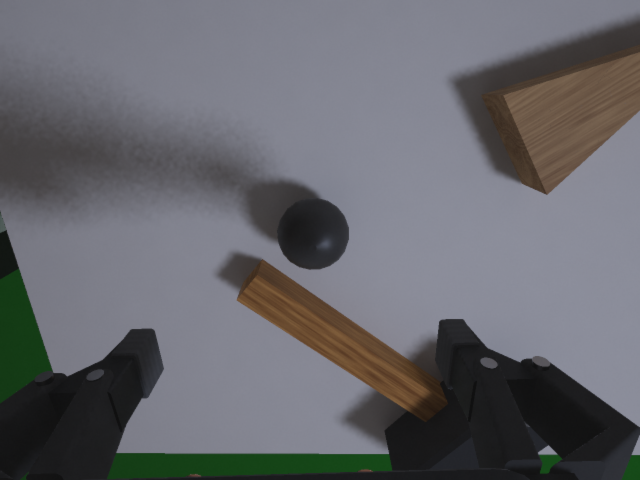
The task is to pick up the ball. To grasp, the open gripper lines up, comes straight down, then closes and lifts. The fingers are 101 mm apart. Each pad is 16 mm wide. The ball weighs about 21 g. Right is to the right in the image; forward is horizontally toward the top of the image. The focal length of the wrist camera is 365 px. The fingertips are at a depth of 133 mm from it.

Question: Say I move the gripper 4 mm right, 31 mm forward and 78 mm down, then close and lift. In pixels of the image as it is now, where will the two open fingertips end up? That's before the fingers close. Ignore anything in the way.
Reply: (217, 206) and (406, 200)

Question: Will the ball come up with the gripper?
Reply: No.

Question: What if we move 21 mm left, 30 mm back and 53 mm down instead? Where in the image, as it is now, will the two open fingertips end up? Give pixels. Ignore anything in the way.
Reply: (170, 330) and (360, 324)

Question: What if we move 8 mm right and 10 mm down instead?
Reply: (191, 332) and (450, 324)
